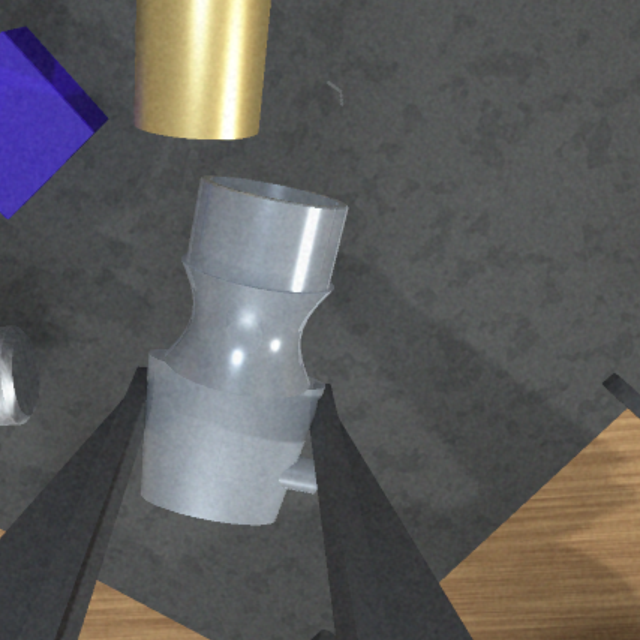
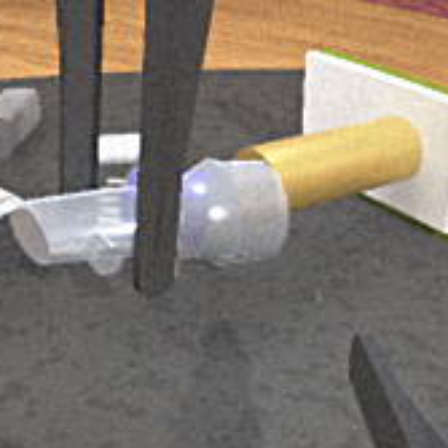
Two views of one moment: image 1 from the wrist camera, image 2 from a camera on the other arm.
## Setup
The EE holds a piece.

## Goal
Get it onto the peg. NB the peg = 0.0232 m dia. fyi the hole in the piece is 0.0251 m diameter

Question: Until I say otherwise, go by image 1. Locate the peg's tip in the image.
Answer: (196, 127)
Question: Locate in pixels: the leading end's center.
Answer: (274, 190)
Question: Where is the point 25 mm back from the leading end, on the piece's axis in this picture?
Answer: (248, 315)
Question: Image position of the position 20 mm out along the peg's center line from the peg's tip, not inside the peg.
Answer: (190, 232)
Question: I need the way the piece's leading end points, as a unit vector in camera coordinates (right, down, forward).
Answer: [0.18, -0.91, -0.38]
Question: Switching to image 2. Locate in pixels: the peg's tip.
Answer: (253, 184)
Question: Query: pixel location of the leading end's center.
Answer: (259, 210)
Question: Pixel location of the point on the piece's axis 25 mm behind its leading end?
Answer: (184, 216)
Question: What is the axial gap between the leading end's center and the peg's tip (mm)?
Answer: 10.6 mm
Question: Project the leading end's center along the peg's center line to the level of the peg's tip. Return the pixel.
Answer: (287, 202)
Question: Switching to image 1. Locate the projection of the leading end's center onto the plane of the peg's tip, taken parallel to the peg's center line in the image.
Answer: (280, 133)
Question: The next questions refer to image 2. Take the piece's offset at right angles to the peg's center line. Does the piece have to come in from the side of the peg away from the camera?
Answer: No
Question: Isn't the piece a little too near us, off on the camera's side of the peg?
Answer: Yes
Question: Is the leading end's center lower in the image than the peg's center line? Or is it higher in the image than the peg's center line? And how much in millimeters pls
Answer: lower, 7.8 mm
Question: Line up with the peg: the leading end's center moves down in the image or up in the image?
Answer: up
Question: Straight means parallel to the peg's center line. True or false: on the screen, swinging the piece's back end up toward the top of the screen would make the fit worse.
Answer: True
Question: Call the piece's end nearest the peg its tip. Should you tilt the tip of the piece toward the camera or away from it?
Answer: away
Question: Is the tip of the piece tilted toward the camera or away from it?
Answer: toward
